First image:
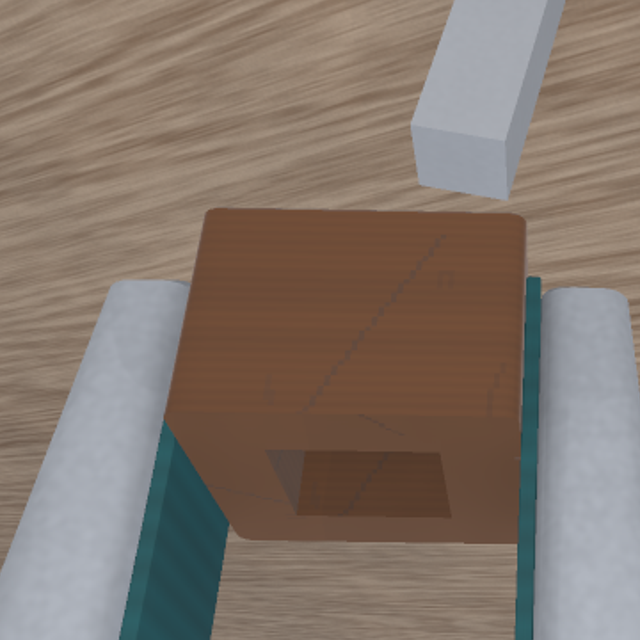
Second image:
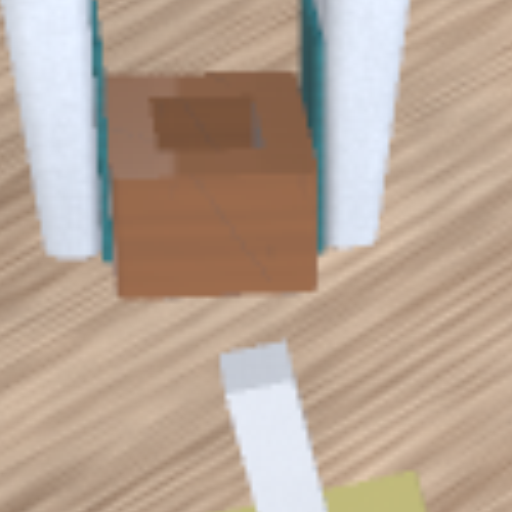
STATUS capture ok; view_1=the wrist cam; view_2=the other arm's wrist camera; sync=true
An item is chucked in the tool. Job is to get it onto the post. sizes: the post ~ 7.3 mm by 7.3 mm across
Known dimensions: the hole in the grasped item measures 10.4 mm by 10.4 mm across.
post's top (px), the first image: [460, 163]
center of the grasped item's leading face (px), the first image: [383, 294]
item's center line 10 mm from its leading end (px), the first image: [370, 424]
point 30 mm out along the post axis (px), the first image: [346, 520]
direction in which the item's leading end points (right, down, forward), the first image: [0.01, -0.87, 0.50]
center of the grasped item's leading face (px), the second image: [209, 244]
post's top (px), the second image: [255, 367]
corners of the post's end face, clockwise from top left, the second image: [218, 354], [285, 340], [293, 380], [225, 394]
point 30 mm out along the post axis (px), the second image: [194, 128]
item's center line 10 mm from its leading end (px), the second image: [207, 160]
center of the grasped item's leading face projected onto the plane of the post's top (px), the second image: [238, 354]
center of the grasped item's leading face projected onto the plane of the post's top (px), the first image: [437, 135]

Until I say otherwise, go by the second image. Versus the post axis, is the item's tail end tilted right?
yes

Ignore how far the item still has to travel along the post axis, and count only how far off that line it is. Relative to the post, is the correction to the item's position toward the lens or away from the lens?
Toward the lens

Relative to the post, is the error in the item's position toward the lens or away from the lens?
Away from the lens

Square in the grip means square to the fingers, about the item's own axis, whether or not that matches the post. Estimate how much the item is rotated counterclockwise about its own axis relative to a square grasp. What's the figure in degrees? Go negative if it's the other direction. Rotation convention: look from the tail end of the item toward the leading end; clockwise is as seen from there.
0
